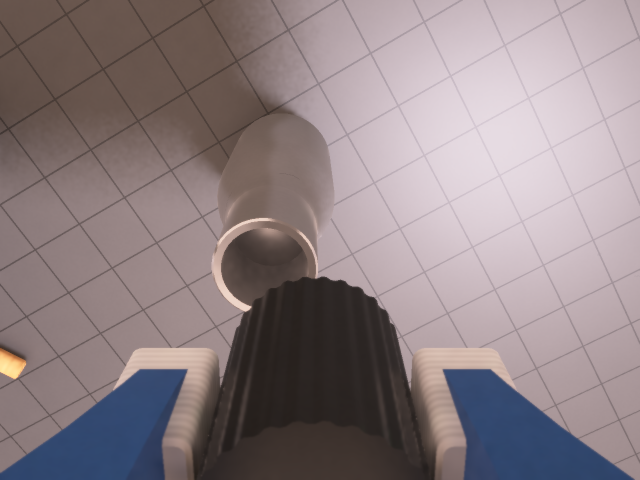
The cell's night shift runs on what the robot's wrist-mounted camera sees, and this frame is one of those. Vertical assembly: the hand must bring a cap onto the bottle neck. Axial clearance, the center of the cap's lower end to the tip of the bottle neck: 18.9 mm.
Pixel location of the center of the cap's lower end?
(315, 353)
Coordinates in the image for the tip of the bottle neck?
(264, 269)
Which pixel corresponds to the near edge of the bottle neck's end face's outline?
(267, 218)
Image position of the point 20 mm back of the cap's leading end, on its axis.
(314, 449)
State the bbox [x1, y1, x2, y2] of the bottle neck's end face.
[211, 218, 317, 317]
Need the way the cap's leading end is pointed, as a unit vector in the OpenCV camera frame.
[0.00, -0.33, 0.94]
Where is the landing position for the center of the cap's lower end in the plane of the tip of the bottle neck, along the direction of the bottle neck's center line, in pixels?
(314, 292)
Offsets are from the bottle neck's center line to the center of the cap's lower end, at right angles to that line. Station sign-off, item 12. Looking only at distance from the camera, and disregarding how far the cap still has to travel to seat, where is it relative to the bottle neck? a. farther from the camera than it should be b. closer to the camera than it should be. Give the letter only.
a
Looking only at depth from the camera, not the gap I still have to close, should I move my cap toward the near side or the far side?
Toward the near side.
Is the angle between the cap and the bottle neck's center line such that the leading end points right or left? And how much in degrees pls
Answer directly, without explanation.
Right, 1°
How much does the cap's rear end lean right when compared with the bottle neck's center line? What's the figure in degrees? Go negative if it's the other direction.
-1
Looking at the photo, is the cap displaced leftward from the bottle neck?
No
